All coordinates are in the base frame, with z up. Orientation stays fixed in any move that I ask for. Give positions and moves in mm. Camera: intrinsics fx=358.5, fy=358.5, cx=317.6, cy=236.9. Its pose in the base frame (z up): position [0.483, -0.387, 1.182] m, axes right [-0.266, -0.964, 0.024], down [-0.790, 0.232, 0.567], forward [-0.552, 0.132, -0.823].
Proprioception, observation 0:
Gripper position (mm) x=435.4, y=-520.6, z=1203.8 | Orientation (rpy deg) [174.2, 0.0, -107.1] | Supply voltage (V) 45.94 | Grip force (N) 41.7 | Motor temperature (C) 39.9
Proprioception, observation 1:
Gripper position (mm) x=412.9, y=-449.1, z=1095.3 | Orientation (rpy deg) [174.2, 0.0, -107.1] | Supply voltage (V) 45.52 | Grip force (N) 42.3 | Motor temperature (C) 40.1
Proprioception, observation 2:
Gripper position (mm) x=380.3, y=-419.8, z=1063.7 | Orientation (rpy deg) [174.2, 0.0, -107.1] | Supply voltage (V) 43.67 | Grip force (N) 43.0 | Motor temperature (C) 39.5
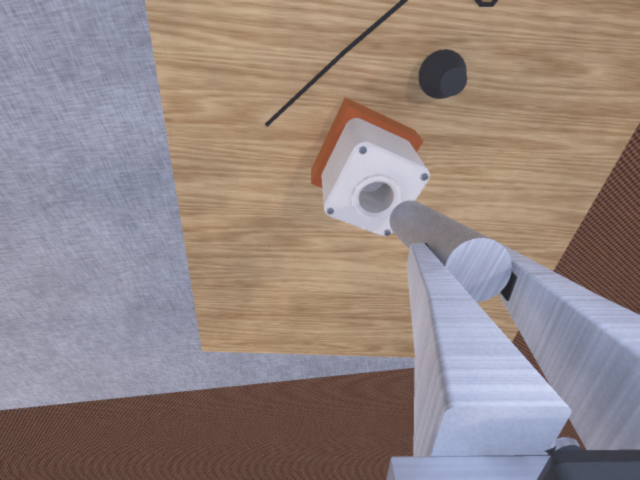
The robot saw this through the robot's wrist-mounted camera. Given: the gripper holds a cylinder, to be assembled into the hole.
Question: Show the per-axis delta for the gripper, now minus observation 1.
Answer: x=-32.6, y=29.3, z=-31.6

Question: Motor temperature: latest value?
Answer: 39.5 C

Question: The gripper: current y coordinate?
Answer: -419.8

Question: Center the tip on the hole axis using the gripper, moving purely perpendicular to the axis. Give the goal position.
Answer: x=380.8, y=-405.1, z=1063.7

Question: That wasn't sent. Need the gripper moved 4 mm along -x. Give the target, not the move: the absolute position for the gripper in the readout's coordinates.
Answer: x=376.3, y=-419.8, z=1063.7
